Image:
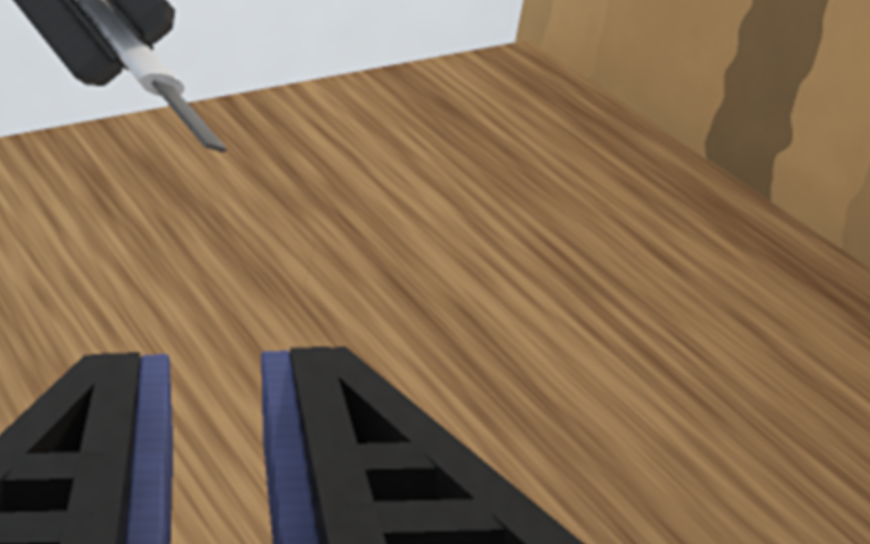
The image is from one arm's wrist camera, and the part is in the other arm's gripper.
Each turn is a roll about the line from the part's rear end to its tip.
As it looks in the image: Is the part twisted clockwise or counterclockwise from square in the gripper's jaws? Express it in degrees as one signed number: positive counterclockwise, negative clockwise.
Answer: 19
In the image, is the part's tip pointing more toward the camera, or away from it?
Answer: Toward
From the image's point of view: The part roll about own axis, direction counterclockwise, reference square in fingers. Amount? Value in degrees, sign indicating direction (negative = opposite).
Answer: 19
